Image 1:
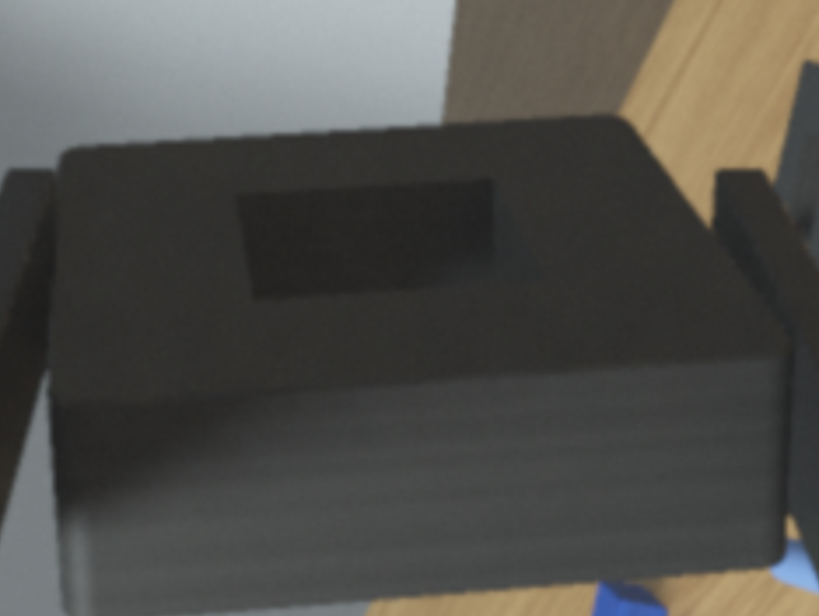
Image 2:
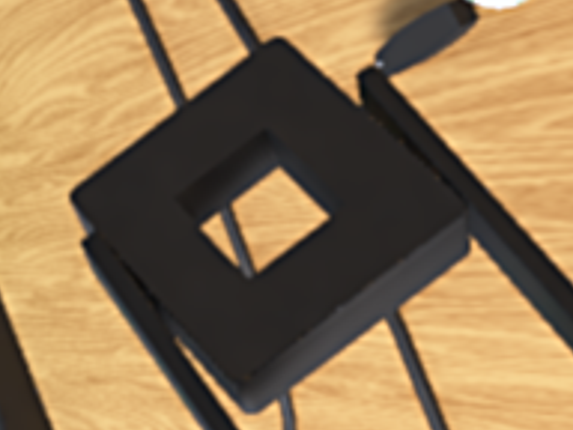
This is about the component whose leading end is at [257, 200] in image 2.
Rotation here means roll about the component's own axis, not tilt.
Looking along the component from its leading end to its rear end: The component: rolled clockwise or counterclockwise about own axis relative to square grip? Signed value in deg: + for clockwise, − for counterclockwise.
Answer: -6

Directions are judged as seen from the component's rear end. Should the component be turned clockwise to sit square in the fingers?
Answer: No
